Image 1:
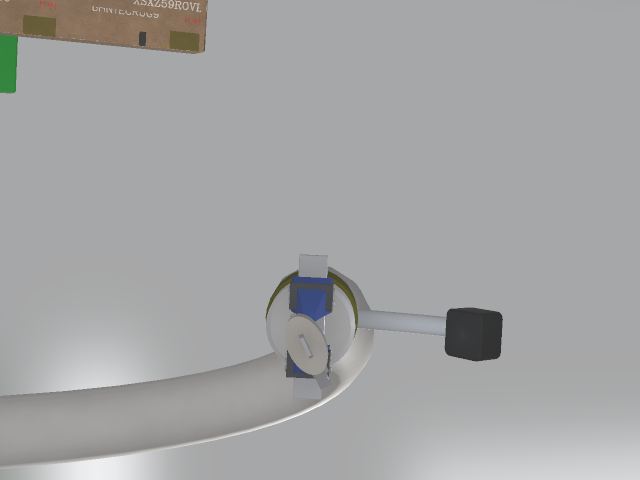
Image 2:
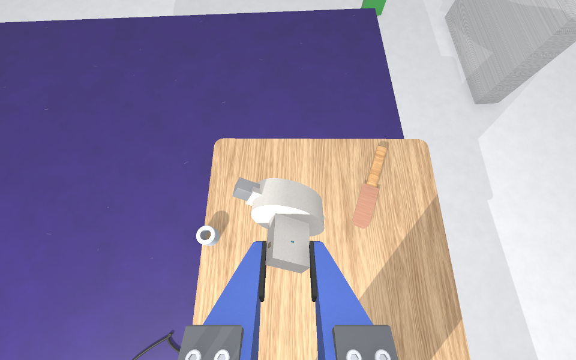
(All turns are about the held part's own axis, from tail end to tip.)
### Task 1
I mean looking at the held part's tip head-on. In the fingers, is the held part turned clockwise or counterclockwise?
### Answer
Counterclockwise
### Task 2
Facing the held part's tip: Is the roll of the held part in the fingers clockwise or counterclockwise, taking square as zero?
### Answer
Counterclockwise
